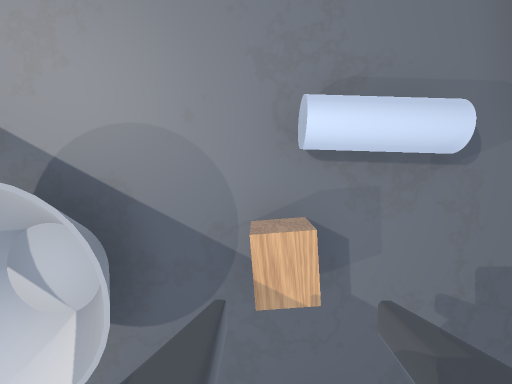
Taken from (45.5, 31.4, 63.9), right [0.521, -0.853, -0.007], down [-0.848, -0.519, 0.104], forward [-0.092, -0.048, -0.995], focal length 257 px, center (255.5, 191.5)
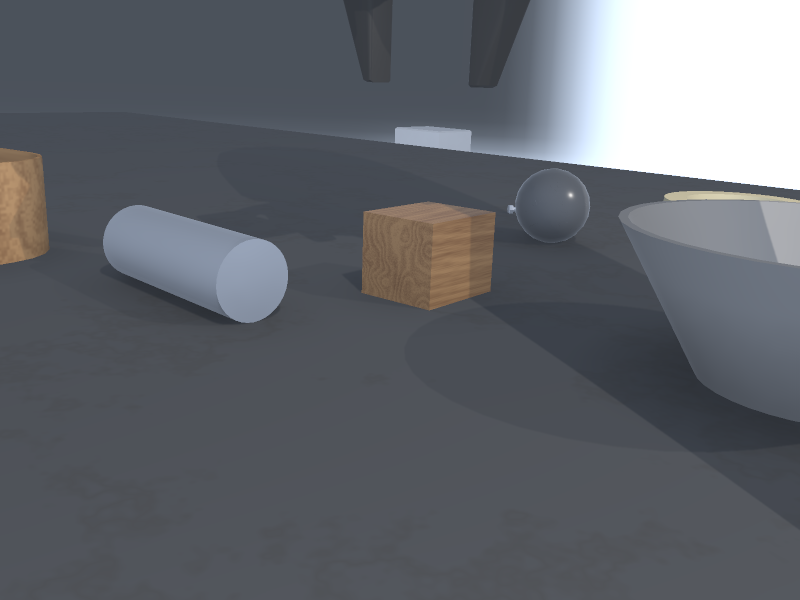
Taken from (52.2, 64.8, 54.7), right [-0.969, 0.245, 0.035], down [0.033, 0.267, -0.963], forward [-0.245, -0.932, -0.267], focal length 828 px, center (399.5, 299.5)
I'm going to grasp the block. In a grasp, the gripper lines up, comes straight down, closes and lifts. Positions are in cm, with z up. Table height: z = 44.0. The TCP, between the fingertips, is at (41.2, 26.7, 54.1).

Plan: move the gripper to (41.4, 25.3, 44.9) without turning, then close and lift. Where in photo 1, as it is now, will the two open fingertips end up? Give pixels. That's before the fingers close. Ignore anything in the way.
(258, 251) and (338, 252)

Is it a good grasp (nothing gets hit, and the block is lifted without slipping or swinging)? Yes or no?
No

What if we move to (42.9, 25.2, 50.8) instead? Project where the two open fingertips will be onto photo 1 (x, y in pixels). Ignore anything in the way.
(273, 268) and (389, 268)

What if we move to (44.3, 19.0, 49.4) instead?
(374, 290) and (478, 291)
